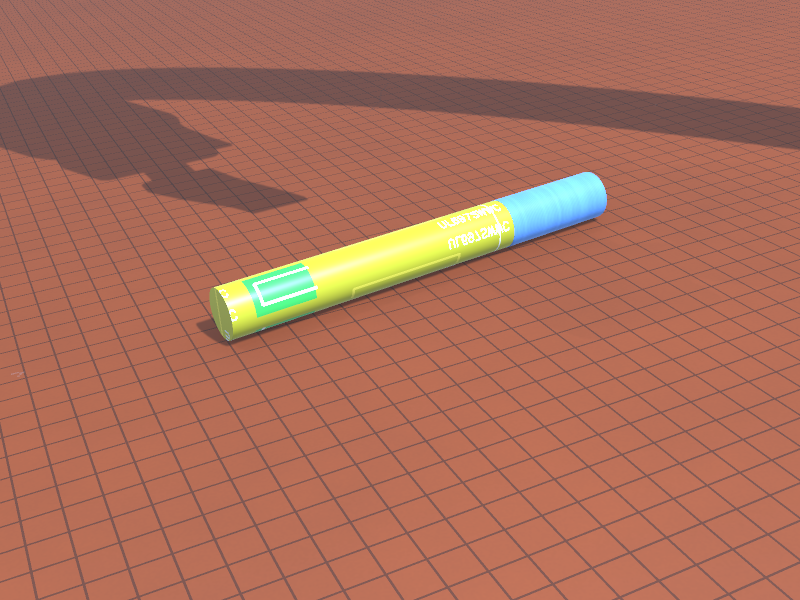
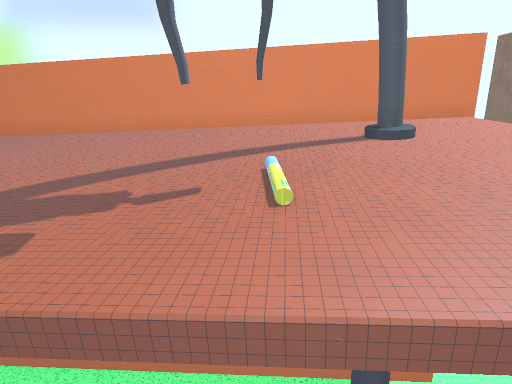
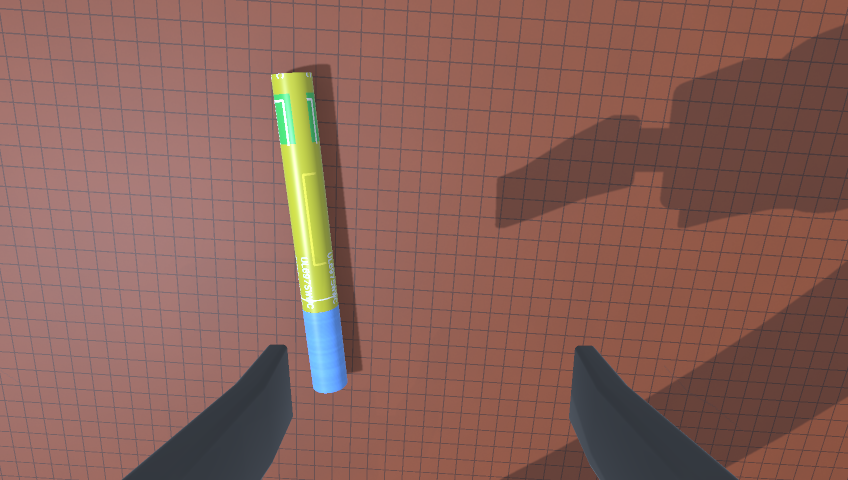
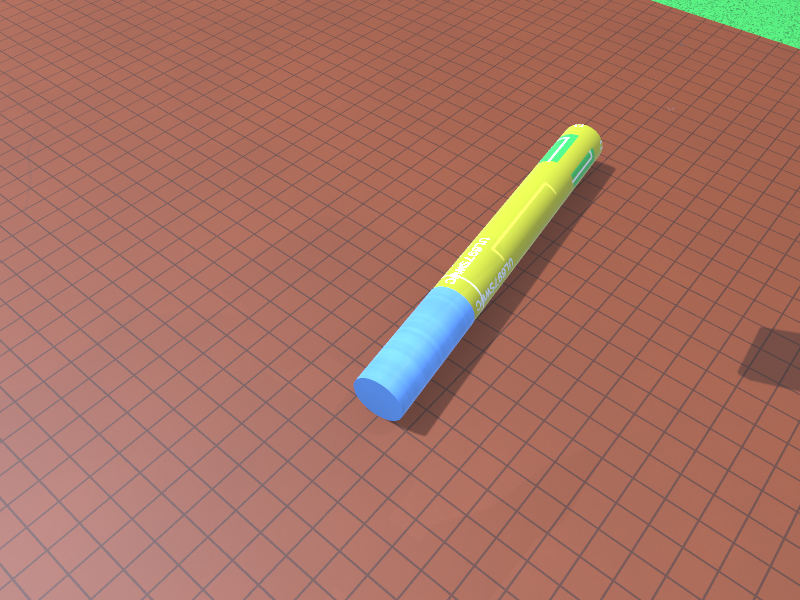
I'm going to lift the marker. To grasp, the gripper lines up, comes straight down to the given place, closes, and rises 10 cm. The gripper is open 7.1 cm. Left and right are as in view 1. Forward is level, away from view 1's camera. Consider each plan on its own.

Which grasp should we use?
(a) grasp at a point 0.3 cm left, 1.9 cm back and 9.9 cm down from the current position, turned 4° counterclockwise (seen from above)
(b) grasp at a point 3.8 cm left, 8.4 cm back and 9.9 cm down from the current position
(b)

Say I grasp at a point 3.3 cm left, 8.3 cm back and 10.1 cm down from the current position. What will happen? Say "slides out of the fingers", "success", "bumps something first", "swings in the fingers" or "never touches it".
success

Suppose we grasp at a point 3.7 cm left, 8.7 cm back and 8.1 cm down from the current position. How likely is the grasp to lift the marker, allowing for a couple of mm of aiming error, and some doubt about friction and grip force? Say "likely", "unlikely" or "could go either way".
unlikely

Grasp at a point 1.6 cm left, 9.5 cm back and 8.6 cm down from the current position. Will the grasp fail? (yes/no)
yes

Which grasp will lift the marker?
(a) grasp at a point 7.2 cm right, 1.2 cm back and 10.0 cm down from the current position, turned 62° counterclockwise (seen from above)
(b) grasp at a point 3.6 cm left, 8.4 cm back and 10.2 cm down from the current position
(b)

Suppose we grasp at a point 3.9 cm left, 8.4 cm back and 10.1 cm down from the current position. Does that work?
Yes.

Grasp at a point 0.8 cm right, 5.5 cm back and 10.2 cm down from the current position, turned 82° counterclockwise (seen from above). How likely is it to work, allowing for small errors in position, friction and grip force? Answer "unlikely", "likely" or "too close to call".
unlikely

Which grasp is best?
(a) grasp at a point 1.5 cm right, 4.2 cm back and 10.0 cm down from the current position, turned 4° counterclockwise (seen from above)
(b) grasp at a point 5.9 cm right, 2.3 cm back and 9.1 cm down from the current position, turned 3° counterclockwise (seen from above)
(a)

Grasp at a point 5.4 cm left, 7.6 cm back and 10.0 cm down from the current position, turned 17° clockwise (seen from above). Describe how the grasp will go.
A finger catches its edge, and pushes it aside.
